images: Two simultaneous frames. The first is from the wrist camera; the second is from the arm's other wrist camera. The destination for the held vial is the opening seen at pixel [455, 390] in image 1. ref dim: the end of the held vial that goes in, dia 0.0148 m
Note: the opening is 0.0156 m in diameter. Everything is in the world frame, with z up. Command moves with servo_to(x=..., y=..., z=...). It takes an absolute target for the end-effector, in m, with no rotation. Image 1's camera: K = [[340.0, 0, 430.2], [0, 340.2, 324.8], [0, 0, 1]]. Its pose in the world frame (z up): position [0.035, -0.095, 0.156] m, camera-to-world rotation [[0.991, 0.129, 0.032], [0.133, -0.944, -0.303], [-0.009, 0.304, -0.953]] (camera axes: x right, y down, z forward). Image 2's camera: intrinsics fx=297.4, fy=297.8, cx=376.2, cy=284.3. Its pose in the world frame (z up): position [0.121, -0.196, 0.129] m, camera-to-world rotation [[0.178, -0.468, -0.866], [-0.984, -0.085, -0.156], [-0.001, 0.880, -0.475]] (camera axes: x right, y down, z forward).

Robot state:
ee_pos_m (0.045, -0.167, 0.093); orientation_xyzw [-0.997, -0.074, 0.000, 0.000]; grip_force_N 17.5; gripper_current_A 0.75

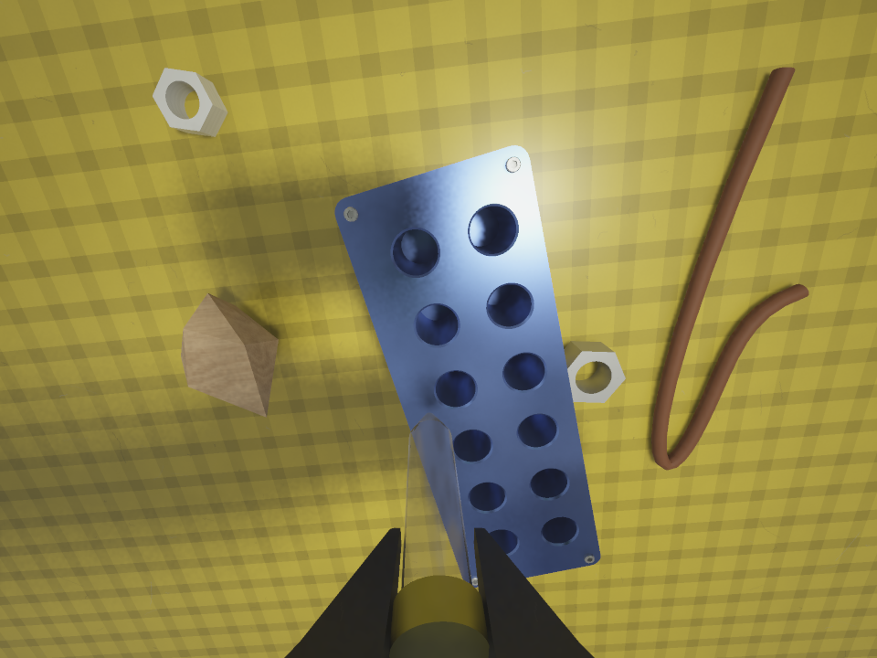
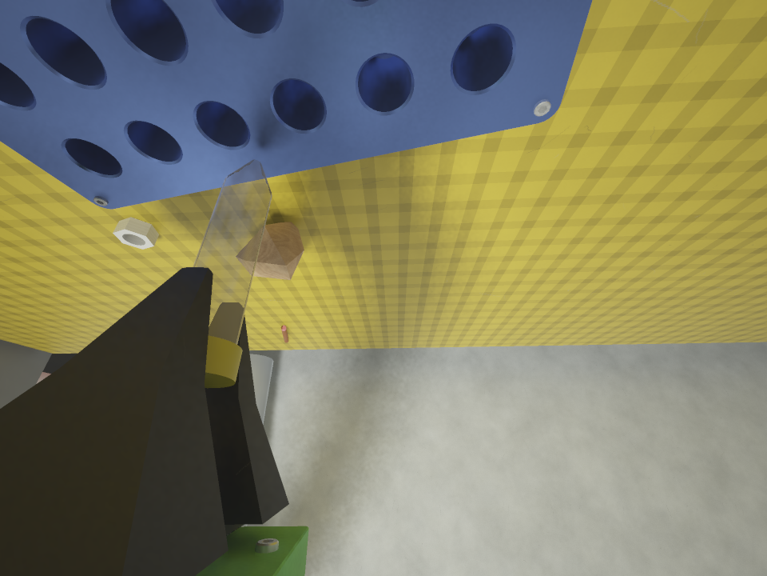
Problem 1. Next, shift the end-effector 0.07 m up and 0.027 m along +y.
servo_to(x=0.045, y=-0.140, z=0.163)

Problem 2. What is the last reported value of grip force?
17.5 N

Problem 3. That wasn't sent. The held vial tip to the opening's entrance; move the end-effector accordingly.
servo_to(x=0.054, y=-0.157, z=0.088)
